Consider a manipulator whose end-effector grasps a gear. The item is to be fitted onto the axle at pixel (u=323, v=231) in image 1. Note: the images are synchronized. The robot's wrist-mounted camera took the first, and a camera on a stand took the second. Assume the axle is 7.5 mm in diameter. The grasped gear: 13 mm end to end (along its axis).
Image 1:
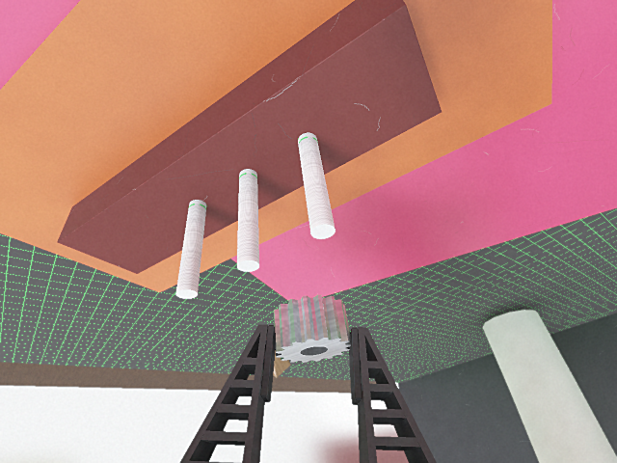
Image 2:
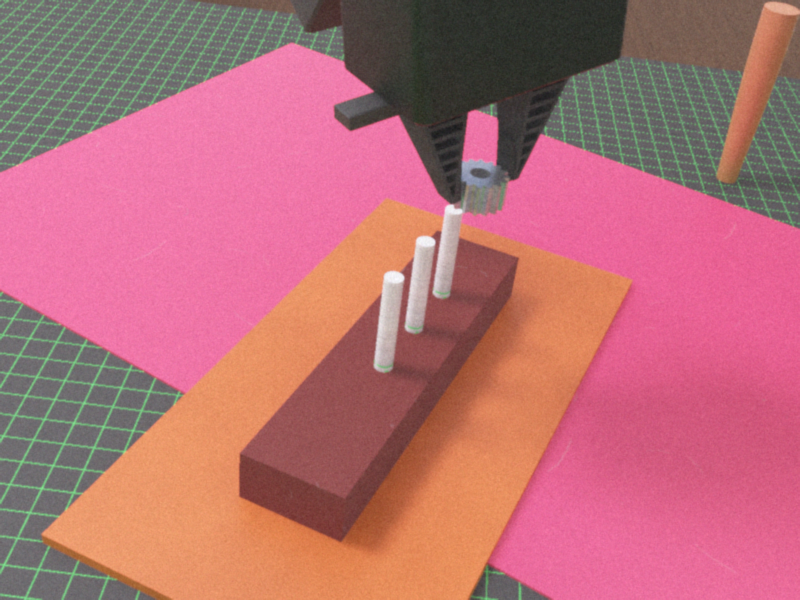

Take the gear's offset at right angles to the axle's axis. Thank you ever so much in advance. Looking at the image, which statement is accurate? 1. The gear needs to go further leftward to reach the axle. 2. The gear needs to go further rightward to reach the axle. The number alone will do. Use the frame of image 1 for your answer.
2
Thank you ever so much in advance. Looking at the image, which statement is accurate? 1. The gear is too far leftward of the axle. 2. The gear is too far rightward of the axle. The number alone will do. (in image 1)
1
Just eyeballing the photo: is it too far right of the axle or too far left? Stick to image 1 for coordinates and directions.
It's too far left.
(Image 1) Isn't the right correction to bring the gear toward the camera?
Yes
